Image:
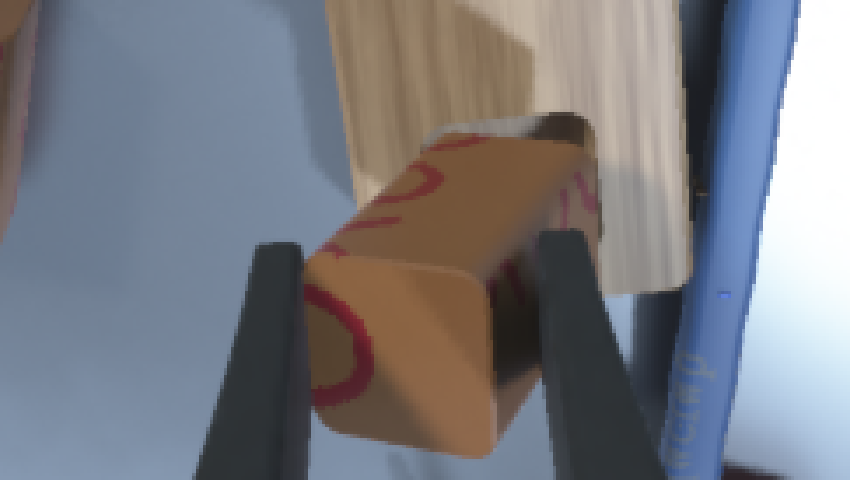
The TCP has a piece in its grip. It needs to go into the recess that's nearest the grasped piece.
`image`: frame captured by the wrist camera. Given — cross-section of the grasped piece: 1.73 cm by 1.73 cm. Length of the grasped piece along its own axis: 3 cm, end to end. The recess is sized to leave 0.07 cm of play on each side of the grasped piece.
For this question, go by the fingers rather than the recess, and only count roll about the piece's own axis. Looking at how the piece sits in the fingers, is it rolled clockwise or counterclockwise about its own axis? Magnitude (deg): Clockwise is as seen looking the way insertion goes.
0°
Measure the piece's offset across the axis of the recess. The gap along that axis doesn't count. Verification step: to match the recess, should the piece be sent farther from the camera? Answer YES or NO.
YES
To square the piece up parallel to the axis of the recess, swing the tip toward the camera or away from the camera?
Toward
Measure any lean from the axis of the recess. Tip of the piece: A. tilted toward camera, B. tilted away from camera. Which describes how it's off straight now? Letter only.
B
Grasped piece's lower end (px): [516, 216]
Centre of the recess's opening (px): [512, 192]
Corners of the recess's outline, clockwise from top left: [416, 127], [593, 108], [605, 254], [436, 272]
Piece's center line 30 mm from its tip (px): [396, 355]
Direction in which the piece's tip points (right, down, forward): [0.42, -0.24, 0.87]
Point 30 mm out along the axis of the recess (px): [540, 378]
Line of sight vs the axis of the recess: 34°
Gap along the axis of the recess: 9 mm
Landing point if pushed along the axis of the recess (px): [508, 168]
